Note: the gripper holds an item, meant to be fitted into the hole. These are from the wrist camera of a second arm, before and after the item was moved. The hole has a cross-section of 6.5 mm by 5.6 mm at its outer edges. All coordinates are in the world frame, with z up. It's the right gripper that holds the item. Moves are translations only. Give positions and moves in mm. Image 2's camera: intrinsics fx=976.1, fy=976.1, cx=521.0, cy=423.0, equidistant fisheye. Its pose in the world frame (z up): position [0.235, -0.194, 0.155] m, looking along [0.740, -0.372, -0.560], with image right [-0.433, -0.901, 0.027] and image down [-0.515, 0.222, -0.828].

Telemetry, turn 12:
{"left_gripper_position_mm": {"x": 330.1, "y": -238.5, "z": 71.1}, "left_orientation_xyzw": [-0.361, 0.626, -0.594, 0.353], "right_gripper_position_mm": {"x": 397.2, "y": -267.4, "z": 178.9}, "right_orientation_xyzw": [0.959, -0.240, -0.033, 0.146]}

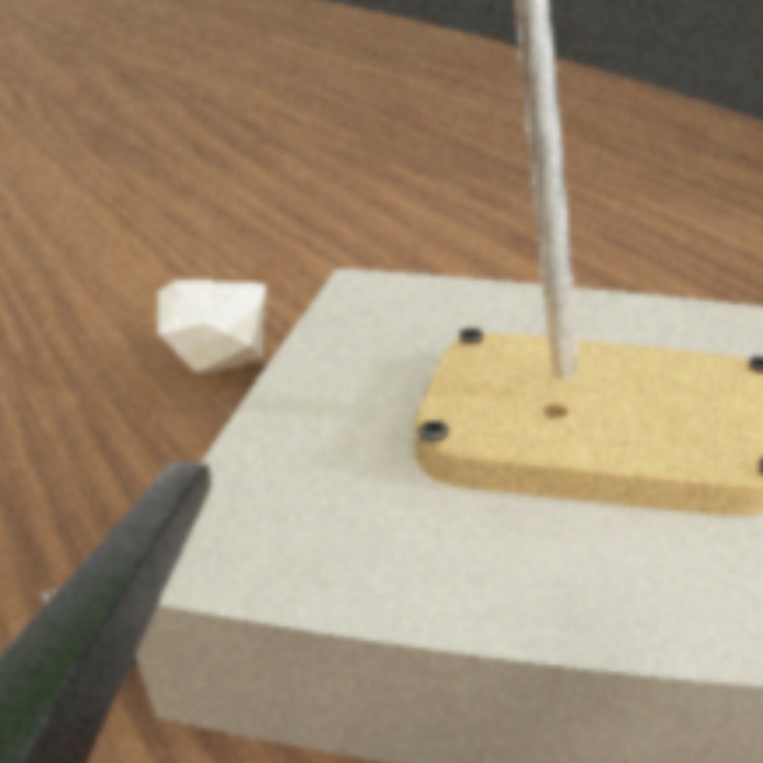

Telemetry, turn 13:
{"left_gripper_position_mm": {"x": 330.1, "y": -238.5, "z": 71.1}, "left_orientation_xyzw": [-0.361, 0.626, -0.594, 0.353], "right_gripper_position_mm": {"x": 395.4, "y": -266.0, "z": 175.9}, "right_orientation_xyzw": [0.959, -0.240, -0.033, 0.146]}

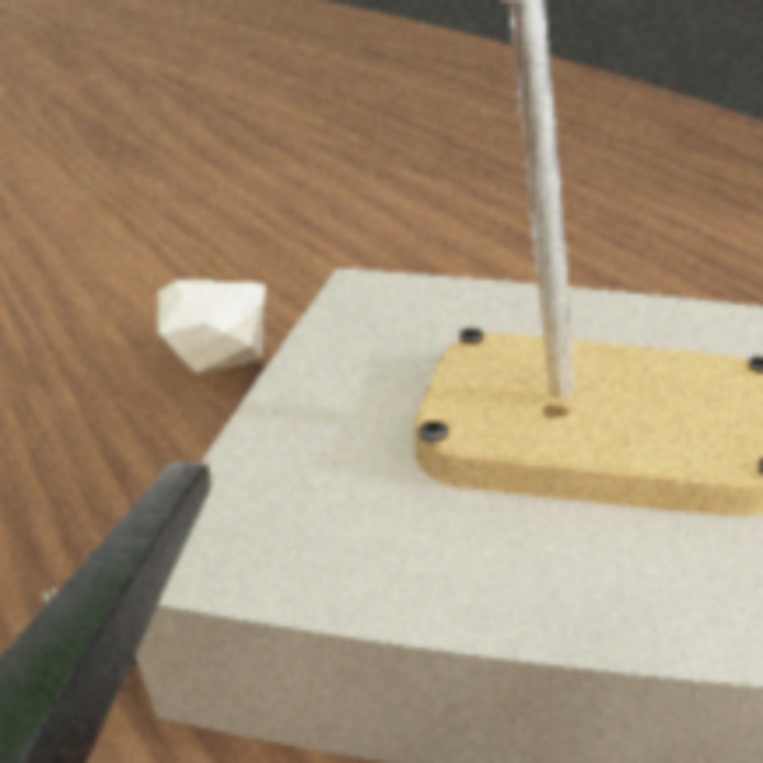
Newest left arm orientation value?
[-0.361, 0.626, -0.594, 0.353]

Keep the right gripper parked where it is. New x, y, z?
{"x": 395.4, "y": -266.0, "z": 175.9}
